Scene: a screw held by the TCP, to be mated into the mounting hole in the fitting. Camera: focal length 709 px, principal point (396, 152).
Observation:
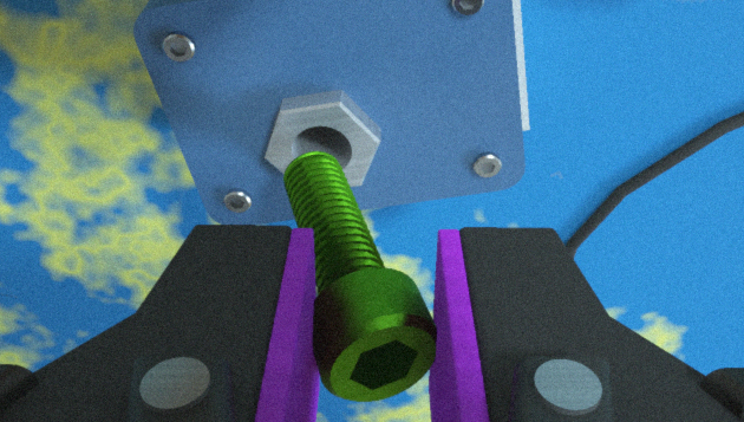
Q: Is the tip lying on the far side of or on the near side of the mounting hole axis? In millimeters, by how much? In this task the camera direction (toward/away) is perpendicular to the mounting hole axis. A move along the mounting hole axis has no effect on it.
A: 1 mm to the far side
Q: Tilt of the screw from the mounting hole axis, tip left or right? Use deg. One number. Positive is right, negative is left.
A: -17
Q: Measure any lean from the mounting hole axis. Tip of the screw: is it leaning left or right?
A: Left.
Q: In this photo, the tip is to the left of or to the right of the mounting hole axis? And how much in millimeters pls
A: 1 mm left
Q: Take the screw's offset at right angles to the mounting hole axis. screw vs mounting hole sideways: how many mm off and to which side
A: 1 mm, left
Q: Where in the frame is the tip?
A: (312, 174)
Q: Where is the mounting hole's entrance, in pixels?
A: (321, 151)
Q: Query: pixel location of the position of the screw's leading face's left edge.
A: (283, 175)
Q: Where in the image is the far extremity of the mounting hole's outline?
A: (318, 175)
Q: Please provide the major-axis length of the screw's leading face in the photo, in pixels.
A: 58
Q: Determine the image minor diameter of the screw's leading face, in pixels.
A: 45
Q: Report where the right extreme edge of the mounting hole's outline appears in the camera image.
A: (351, 155)
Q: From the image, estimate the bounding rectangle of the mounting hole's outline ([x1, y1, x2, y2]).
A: [292, 126, 351, 175]
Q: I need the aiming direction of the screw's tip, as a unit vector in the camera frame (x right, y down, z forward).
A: [-0.31, -0.56, 0.77]
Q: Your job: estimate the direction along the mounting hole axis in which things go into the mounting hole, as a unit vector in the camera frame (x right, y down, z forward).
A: [-0.01, -0.57, 0.82]
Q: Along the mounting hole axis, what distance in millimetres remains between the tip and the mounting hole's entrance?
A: 5 mm
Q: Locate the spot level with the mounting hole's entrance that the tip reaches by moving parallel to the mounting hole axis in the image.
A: (315, 153)
